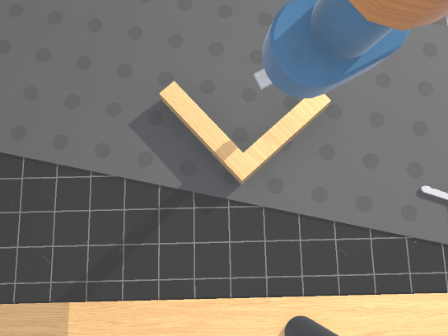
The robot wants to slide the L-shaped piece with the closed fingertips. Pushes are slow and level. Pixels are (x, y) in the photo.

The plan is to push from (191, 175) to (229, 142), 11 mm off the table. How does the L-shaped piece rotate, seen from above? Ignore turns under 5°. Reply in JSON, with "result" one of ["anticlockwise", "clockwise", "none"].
{"result": "none"}
